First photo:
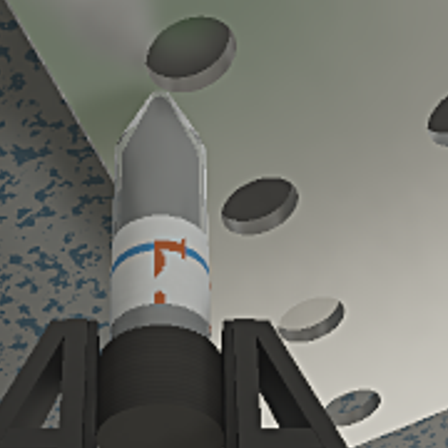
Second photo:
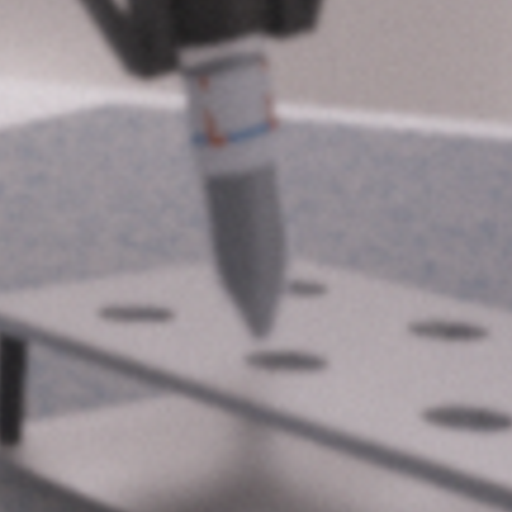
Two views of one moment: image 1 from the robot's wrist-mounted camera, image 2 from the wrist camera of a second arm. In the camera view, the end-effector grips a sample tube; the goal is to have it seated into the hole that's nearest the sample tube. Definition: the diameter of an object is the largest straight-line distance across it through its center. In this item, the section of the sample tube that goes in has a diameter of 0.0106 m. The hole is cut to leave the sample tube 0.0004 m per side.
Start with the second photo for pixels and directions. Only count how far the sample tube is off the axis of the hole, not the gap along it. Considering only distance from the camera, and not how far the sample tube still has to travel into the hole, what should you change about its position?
Move it farther from the camera
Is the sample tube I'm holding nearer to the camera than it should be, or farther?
It's nearer than it should be.
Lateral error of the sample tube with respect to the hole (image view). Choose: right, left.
Left
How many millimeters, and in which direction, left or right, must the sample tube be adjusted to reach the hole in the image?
3.2 mm, right
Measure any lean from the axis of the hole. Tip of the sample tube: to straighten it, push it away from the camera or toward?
Toward
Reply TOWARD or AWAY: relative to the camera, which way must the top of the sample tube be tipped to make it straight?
AWAY
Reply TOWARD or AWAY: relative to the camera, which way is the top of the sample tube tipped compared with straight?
TOWARD
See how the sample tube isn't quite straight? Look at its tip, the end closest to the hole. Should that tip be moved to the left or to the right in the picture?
Left
